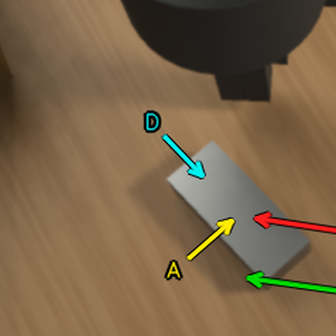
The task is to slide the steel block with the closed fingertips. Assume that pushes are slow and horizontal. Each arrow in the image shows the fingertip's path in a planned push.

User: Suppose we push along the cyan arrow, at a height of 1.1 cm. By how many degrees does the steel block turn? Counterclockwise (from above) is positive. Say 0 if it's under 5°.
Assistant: 0
